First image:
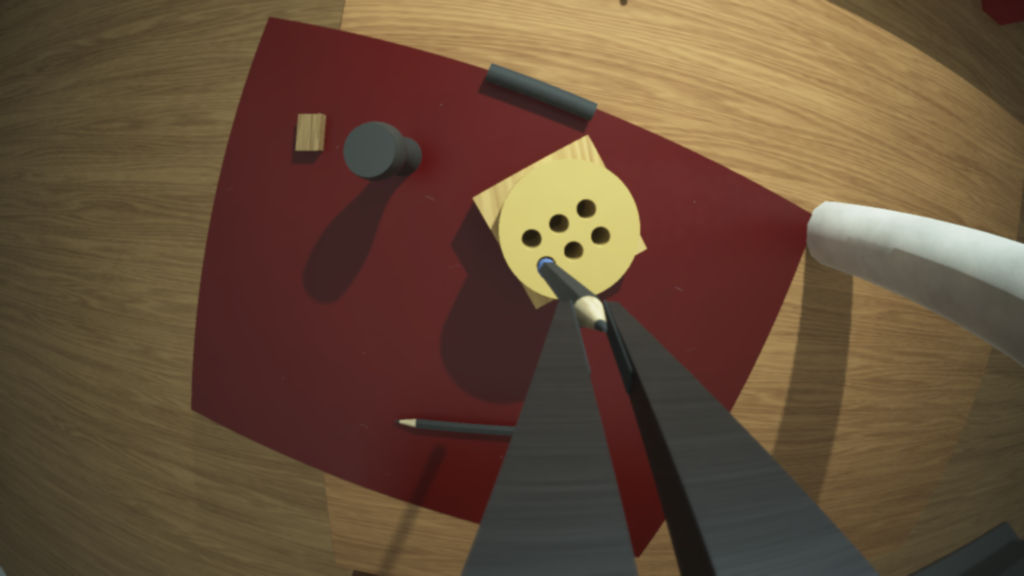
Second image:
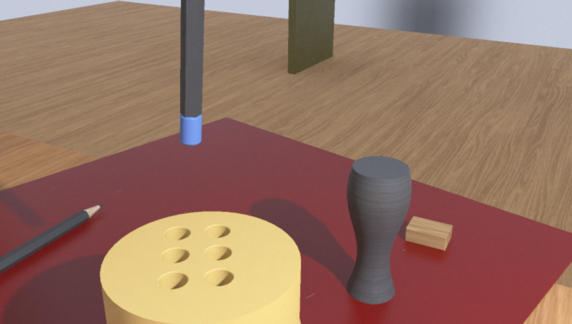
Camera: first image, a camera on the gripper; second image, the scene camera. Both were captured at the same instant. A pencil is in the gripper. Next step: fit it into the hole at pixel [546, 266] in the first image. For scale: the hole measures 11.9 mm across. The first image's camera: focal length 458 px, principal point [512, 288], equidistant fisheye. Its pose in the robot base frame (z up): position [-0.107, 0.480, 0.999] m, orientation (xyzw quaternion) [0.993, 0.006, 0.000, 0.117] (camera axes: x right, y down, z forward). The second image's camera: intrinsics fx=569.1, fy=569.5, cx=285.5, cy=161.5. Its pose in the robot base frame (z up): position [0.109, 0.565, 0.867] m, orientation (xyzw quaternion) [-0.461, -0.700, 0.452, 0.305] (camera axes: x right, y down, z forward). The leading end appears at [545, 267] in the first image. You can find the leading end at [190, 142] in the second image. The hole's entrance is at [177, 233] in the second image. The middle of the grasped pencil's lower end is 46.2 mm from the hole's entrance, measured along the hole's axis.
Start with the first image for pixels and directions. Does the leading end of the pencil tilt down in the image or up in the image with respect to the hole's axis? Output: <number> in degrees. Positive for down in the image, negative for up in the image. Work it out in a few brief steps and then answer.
Leading end at [545, 267]
50 mm back along its center line: [557, 279]
If it were straight, that would be at [554, 291]
The difference has a component of 11.5 px up in the image
At about 2.46 px/mm, that's 11.5 / 2.46 = 4.7 mm
Its rear end leans asin(4.7 / 50) = 5° that way, so its leading end points down in the image
=> 5
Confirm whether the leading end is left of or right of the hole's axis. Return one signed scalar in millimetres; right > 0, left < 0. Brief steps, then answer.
Leading end at [545, 267], hole at [546, 266]
Gap along the axis ≈ 46.2 mm
Pushed straight in, it lands at [540, 253]
Its miss has a component of 6.2 px left
Scale that way ≈ 1.65 px/mm
Offset = 6.2 / 1.65 = 3.8 mm
=> -3.8
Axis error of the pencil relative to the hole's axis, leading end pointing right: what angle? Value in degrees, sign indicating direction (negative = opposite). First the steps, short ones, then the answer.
Leading end at [545, 267]
50 mm back along its center line: [557, 279]
If it were straight, that would be at [554, 291]
The difference has a component of 2.4 px right
At about 2.51 px/mm, that's 2.4 / 2.51 = 1.0 mm
Its rear end leans asin(1.0 / 50) = 1° that way, so its leading end points left
=> -1
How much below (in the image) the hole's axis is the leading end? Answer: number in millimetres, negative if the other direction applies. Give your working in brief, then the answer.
Leading end at [545, 267], hole at [546, 266]
Gap along the axis ≈ 46.2 mm
Pushed straight in, it lands at [540, 253]
Its miss has a component of 13.0 px up in the image
Scale that way ≈ 1.63 px/mm
Offset = 13.0 / 1.63 = 8.0 mm
=> -8.0
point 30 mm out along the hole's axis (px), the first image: [550, 276]
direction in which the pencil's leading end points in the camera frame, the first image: [-0.02, -0.14, 0.99]
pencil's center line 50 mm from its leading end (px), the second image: [192, 29]
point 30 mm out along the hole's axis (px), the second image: [172, 175]
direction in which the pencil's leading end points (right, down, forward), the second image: [-0.09, 0.89, 0.45]
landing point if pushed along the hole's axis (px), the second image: [196, 232]
